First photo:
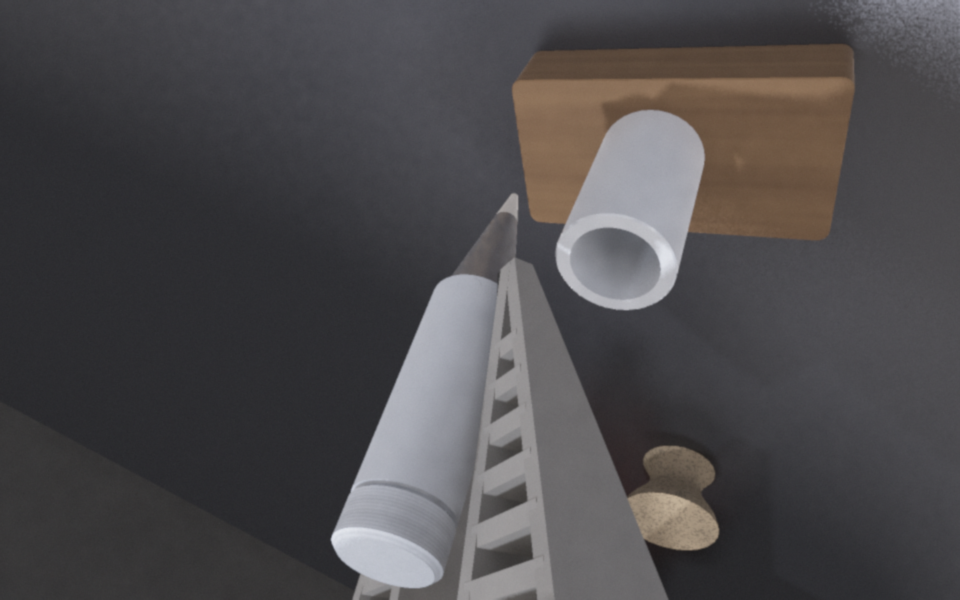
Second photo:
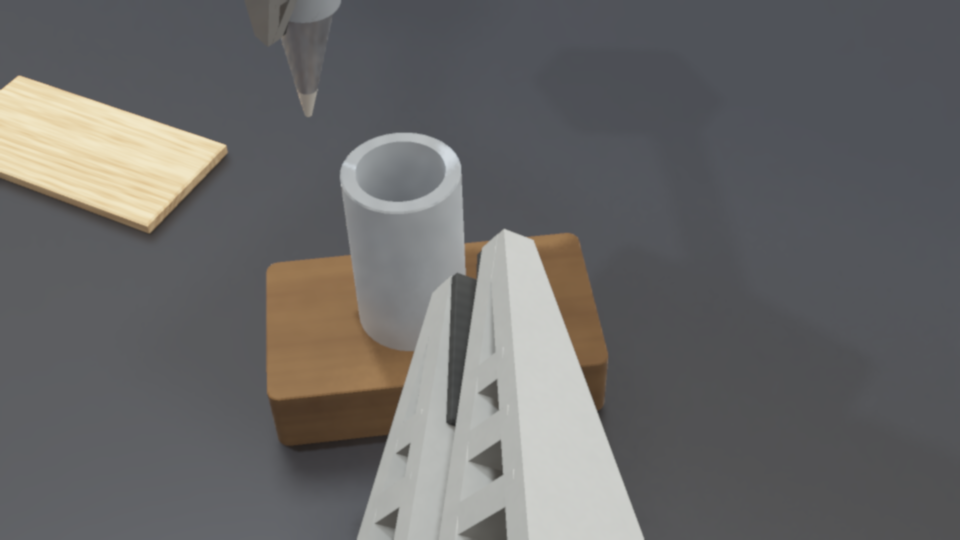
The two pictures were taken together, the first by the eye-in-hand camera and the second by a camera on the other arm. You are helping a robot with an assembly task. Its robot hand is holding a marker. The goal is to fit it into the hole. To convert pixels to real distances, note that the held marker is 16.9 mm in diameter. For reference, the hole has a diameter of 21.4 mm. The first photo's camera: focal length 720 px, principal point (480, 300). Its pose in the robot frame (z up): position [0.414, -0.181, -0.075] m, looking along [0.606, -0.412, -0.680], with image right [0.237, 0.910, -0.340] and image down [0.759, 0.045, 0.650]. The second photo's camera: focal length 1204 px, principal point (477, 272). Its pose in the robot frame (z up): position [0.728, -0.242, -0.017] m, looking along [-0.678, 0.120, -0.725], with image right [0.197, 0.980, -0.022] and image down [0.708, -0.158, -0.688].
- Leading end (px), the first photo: (514, 196)
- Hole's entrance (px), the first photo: (614, 265)
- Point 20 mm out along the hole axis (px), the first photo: (594, 322)
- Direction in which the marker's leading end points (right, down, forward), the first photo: [0.25, -0.71, 0.66]
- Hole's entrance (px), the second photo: (400, 170)
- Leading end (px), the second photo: (308, 114)
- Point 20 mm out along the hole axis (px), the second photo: (394, 103)
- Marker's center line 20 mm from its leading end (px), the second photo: (305, 49)
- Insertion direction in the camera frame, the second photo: [0.02, 0.69, 0.73]
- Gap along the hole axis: 3.4 mm
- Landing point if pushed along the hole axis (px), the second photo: (310, 125)
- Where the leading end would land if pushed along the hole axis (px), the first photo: (519, 188)
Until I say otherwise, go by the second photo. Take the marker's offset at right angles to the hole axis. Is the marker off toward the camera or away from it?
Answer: away
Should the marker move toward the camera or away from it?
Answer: toward
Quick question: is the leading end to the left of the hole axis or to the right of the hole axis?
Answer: Left
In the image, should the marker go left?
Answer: No
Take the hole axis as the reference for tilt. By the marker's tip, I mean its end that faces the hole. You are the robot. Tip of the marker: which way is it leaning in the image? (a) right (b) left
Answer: b
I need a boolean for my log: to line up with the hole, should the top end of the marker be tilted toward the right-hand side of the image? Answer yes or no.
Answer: no
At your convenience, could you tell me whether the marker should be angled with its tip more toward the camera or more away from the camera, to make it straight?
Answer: Toward
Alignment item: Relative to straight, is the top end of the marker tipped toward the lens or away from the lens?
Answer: The top end is tipped 4.1° toward the lens.
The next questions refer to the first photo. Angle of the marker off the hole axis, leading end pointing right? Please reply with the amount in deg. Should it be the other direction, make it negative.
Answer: -6.1
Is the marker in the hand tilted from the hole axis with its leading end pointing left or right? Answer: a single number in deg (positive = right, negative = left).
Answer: -6.1
